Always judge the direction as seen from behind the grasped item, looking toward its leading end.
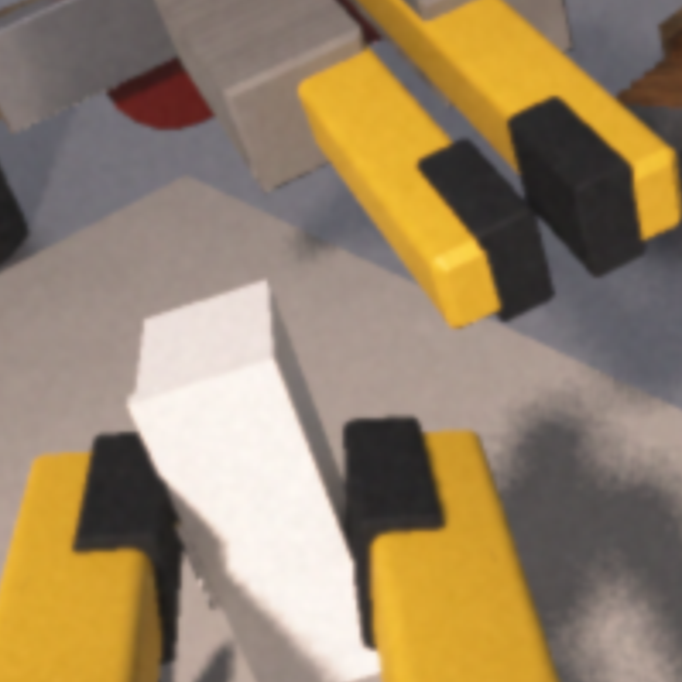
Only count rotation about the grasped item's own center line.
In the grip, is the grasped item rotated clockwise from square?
no
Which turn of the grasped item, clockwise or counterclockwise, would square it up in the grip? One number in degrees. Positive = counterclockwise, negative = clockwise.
-15.9
